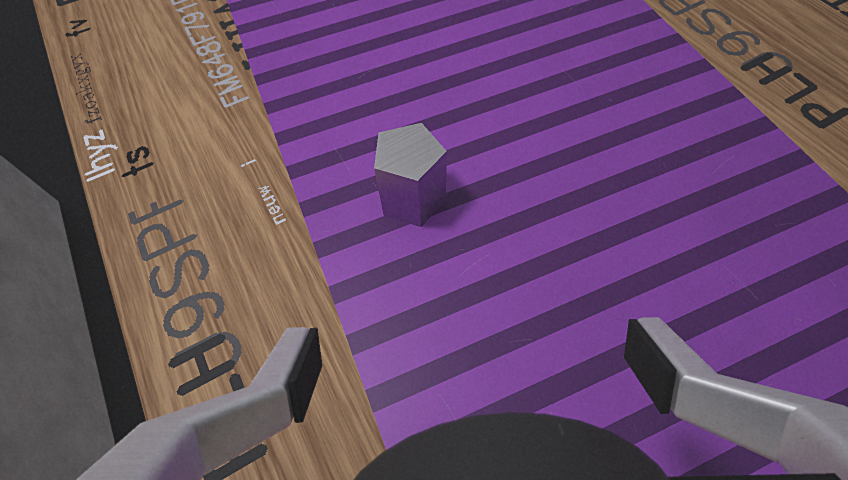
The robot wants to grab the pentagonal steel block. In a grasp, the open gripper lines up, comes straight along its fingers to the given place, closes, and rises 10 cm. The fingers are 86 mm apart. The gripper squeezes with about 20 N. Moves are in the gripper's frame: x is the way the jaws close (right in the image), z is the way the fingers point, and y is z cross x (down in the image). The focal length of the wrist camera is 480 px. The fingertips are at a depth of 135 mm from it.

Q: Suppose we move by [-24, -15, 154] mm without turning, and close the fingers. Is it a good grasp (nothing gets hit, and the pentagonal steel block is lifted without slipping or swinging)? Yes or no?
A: Yes

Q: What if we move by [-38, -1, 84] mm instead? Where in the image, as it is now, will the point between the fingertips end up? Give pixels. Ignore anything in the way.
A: [370, 238]

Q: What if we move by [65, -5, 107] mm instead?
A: [587, 207]

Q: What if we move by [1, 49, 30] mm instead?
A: [468, 411]

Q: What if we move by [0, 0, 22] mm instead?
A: [466, 304]

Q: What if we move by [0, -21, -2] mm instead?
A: [472, 278]

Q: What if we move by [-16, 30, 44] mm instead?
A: [421, 346]

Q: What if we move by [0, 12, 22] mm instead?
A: [466, 336]

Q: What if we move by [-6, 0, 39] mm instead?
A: [447, 282]
